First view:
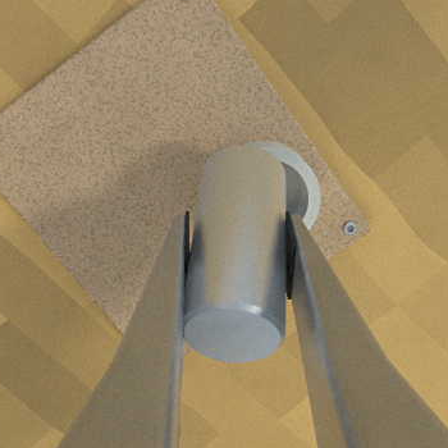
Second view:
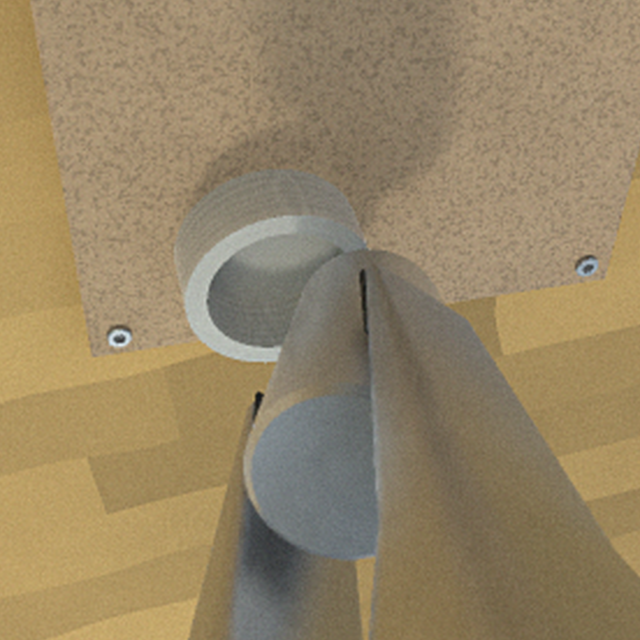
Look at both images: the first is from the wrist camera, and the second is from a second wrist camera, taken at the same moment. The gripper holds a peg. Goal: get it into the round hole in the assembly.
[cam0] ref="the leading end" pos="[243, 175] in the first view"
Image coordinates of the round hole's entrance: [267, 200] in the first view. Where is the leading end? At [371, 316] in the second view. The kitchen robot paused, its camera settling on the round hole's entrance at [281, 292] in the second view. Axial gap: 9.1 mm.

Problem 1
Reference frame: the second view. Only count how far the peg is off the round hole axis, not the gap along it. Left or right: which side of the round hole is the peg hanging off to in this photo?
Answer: right
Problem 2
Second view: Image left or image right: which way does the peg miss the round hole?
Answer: Image right
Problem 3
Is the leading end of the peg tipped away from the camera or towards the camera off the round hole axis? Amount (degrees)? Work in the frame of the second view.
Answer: 28 deg away
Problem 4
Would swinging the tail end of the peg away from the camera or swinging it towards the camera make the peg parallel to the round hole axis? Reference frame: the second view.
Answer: Away
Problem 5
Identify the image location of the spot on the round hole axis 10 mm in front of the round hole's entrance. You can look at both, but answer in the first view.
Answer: [271, 210]
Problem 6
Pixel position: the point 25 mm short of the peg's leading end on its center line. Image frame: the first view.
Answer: [238, 241]
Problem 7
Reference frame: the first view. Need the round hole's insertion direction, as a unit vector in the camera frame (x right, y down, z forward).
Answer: [-0.02, -0.27, 0.96]
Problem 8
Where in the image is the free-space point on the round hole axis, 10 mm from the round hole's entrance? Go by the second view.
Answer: [295, 334]
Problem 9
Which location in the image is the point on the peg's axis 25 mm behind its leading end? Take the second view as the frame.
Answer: [359, 379]
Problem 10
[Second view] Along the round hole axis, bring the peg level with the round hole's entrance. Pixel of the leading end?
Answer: [356, 279]
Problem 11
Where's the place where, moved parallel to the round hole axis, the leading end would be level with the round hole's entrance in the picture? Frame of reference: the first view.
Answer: [241, 168]
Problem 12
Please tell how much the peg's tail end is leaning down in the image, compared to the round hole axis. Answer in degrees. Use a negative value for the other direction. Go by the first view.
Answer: 29
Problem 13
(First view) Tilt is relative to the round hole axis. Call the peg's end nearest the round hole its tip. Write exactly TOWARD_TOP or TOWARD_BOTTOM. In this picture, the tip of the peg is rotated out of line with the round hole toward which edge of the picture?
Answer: TOWARD_TOP
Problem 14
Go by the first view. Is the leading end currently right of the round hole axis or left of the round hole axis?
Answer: Left
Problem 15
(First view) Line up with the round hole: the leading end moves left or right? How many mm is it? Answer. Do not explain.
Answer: 8.0 mm right
